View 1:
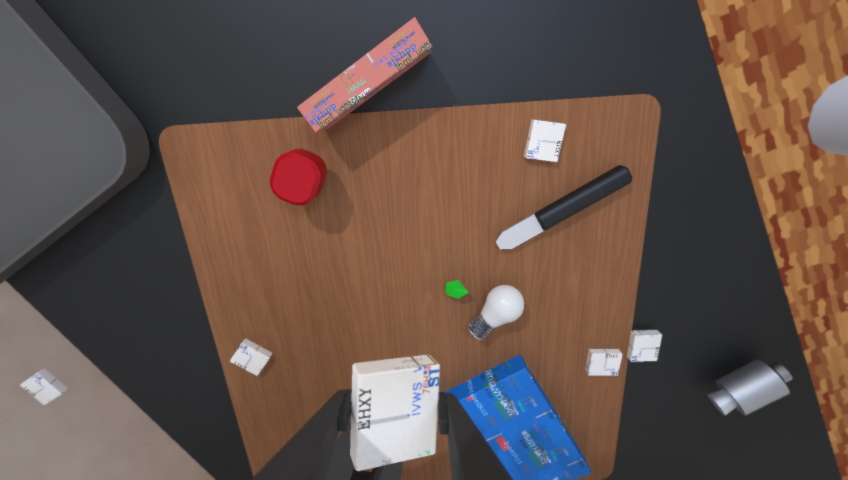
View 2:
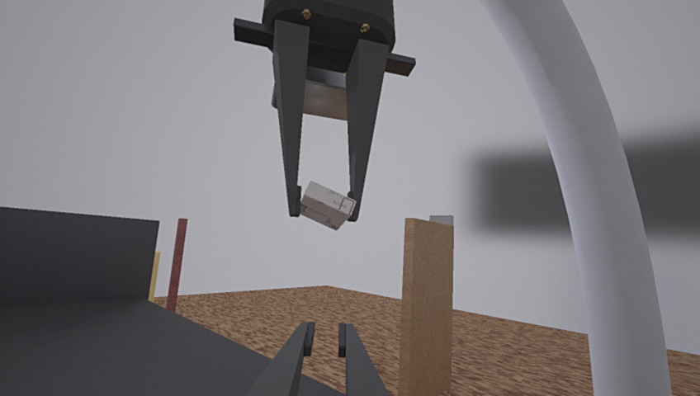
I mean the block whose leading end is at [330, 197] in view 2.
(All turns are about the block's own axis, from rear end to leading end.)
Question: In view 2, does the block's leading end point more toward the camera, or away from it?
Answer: toward
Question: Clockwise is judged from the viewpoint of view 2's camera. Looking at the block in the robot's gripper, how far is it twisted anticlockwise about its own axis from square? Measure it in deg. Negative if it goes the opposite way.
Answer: -20.7
